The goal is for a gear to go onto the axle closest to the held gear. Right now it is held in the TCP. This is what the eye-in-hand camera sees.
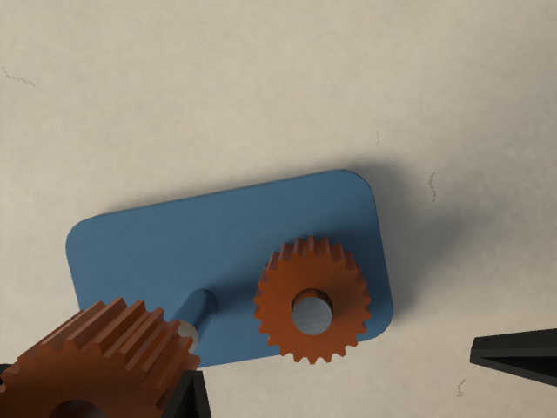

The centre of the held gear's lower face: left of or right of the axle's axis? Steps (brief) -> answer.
Leading end at (126, 371), axle at (179, 338)
Gap along the axis ≈ 29.7 mm
Pushed straight on, it lands at (164, 323)
Its miss has a component of 14.1 px left
Scale that way ≈ 3.64 px/mm
Offset = 14.1 / 3.64 = 3.9 mm
=> Left

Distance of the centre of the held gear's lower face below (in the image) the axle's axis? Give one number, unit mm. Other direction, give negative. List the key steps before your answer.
Leading end at (126, 371), axle at (179, 338)
Gap along the axis ≈ 29.7 mm
Pushed straight on, it lands at (164, 323)
Its miss has a component of 15.0 px up in the image
Scale that way ≈ 3.55 px/mm
Offset = 15.0 / 3.55 = 4.2 mm
=> -4.2

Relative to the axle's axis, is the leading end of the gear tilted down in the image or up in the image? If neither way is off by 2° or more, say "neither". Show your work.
Leading end at (126, 371)
10 mm back along its center line: (108, 393)
If it were straight, that would be at (108, 393)
The difference has a component of 0.0 px down in the image
At about 4.82 px/mm, that's 0.0 / 4.82 = 0.0 mm
Its tail end leans asin(0.0 / 10) = 0° that way
=> neither
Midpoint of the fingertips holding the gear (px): (100, 387)
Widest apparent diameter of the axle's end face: 39 px
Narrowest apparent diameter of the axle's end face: 36 px
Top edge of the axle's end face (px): (179, 319)
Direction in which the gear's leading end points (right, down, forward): [0.06, -0.13, 0.99]
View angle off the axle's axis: 26°
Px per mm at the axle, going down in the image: 3.5
